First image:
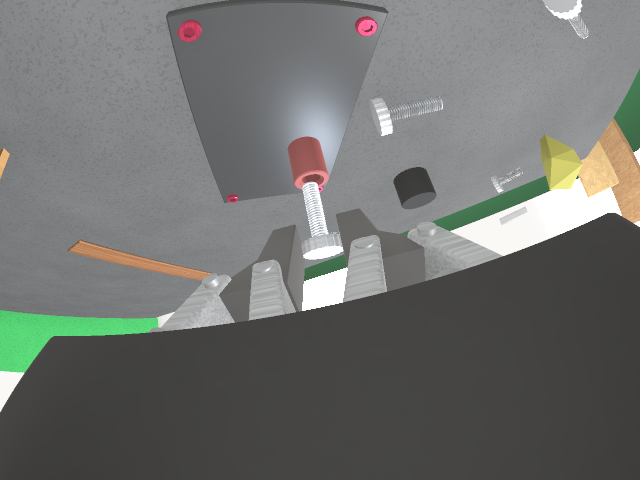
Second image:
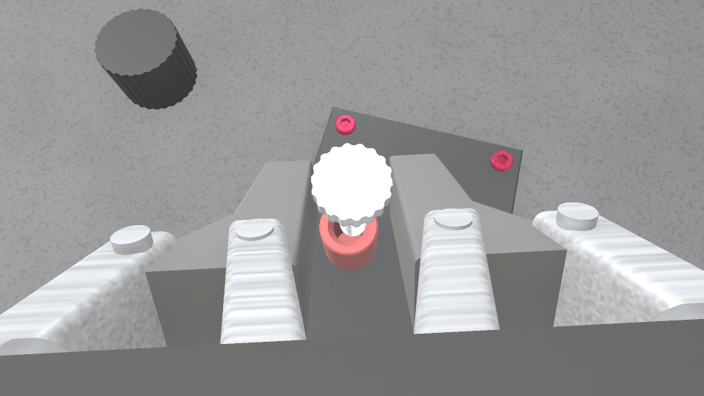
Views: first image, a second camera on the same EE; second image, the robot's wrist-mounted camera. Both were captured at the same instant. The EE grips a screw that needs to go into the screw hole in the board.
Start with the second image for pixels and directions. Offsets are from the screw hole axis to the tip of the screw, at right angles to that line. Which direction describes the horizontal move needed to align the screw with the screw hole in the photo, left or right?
Left
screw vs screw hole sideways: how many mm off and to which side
1.0 mm, right
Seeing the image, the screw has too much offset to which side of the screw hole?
The right
